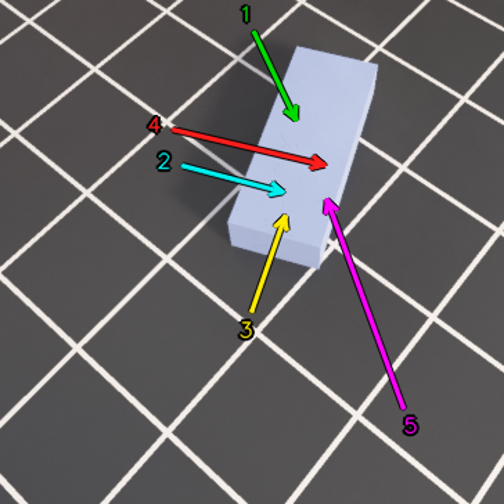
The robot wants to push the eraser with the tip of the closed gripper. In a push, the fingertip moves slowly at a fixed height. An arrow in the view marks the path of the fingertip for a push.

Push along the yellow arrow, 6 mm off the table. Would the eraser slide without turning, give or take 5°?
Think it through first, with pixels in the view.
The push goes from [251, 311] to [284, 217].
In the view, it goes mostly up.
The center of mass is at [307, 151].
The push's line passes through the center of mass.
Pushing up, through the center of mass, slides it with almost no turn.
Answer: Yes.
